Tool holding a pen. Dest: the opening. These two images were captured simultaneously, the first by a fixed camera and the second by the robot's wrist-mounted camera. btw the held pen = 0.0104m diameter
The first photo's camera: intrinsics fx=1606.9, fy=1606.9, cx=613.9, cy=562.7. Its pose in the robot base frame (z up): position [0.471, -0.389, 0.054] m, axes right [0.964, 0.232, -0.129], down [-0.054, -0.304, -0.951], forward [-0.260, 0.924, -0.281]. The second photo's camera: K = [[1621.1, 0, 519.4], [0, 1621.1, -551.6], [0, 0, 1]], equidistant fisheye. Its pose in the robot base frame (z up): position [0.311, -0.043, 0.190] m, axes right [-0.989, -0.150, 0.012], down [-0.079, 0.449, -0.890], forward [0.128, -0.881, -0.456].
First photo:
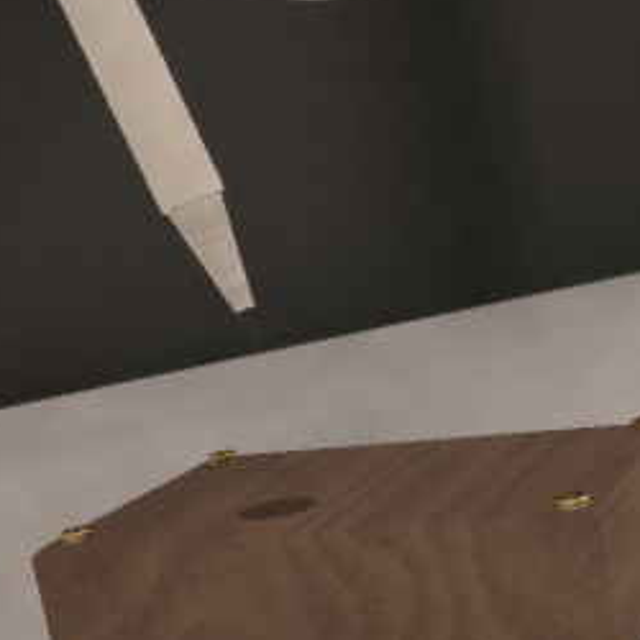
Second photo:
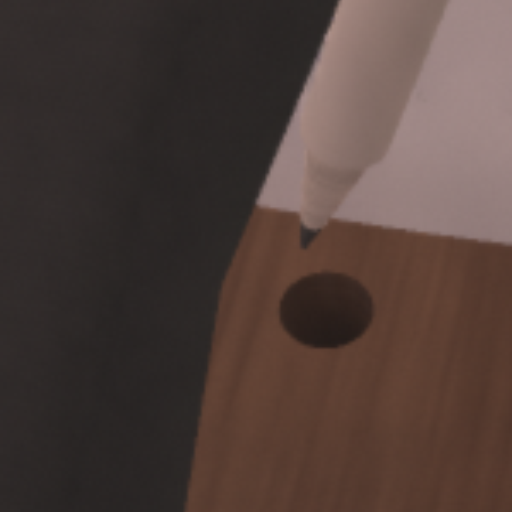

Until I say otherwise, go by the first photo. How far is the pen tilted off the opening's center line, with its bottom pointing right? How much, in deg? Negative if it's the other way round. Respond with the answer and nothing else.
14.7

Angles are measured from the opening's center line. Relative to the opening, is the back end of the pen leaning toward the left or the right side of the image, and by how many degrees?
Toward the left side, 14.7 degrees

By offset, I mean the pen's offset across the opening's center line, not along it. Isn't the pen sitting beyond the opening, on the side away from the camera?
Yes

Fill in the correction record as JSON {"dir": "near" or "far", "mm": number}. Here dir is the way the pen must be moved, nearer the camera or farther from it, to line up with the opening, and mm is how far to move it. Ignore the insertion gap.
{"dir": "near", "mm": 6}

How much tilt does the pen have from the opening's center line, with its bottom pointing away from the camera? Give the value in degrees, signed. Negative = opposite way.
-5.6

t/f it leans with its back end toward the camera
false

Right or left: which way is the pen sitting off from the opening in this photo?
right

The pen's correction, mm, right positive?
-2 mm

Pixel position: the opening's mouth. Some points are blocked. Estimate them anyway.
(277, 508)

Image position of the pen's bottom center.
(261, 344)

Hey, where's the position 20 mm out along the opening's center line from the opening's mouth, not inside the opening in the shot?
(254, 386)

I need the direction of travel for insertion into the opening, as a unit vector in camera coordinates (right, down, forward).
[0.13, 0.95, 0.28]

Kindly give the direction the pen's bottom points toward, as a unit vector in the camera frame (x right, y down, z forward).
[0.39, 0.89, 0.23]

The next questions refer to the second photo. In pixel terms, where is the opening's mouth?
(326, 309)

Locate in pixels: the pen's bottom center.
(303, 245)

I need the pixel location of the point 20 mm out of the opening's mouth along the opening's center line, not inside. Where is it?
(314, 227)

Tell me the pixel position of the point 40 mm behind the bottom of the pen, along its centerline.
(377, 45)

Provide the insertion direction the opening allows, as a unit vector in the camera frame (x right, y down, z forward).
[-0.01, 0.89, 0.46]

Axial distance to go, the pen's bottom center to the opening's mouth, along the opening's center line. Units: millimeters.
25 mm

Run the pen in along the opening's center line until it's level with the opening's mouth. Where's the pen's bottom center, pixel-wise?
(319, 350)

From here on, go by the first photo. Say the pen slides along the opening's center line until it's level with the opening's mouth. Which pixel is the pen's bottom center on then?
(291, 497)

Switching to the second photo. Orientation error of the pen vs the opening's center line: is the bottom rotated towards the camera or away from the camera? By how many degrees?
away, 3.7°

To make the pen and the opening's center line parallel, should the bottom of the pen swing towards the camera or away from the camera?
towards
